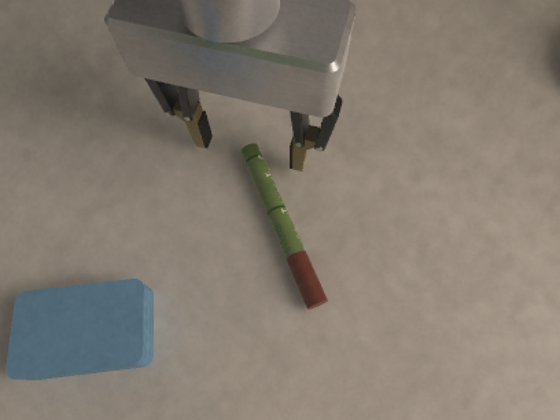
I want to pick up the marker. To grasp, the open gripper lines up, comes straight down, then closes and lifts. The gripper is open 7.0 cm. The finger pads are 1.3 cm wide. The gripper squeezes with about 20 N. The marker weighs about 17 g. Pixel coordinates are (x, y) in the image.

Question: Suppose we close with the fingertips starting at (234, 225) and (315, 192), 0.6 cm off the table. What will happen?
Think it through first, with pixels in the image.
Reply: Way in: clear.
The fingers overlap it by 1.0 cm from their tips.
Width at the pads: 1.5 cm
Once gripped, the pads press on it head-on.
Weight: about 17 g
Center of mass: (281, 221), 1.2 cm horizontally from the middle of where it's gripped
The pads can hold that.
Answer: It's held firmly, and lifts cleanly.
